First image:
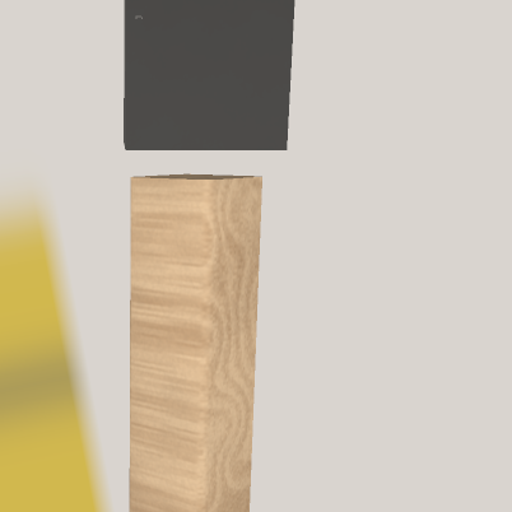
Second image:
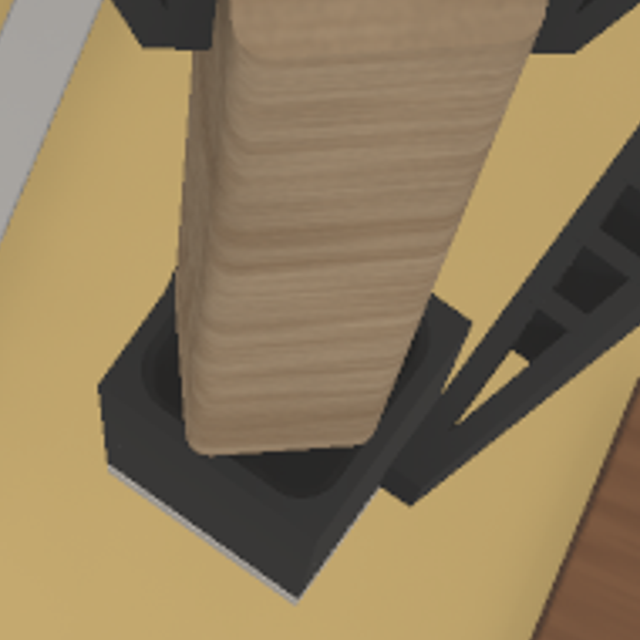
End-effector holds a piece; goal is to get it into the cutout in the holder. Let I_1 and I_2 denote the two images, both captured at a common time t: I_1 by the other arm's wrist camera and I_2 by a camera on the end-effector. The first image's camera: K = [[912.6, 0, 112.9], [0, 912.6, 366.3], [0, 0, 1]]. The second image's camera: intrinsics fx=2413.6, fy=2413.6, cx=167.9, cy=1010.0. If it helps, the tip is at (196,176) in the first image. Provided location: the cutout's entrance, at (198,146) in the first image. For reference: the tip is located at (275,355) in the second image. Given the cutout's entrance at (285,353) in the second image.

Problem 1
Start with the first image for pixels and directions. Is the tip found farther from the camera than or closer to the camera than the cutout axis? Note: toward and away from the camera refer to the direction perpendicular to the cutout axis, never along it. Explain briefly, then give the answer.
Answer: The first image: tip at (196,176), cutout at (198,146)
The second image: tip at (275,355), cutout at (285,353)
Let g be the gap along the axis, d the offset away from the first image's camera, and s the offset to the right in the first image
s ≈ -0.3 mm
In the first image it looks 5.7 mm out along the axis: 1.0 g - 0.05 d = 5.7
In the second image it looks -0.3 mm out along the axis: 0.26 g - 0.91 d - 0.33 s = -0.3
Solving: g = 5.8 mm, d = 2.1 mm
Final answer: Farther
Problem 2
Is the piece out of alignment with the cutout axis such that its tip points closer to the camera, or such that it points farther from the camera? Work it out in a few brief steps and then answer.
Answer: Tip at (196,176)
50 mm back along its center line: (191,426)
If it were straight, that would be at (190,423)
The difference has a component of 3.2 px closer to the camera
At about 1.66 px/mm, that's 3.2 / 1.66 = 1.9 mm
Its back end leans asin(1.9 / 50) = 2° that way, so its tip points farther from the camera
Final answer: Farther
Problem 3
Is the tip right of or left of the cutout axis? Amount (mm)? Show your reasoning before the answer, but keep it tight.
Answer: Tip at (196,176), cutout at (198,146)
Gap along the axis ≈ 5.8 mm
Pushed straight in, it lands at (197,145)
Its miss has a component of 1.3 px left
Scale that way ≈ 5.34 px/mm
Offset = 1.3 / 5.34 = 0.2 mm
Final answer: Left, 0.2 mm
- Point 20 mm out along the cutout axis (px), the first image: (196,252)
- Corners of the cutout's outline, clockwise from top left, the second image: (261,204), (434,328), (310,503), (136,378)
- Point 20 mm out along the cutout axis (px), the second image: (295,298)
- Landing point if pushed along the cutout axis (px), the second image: (273,370)
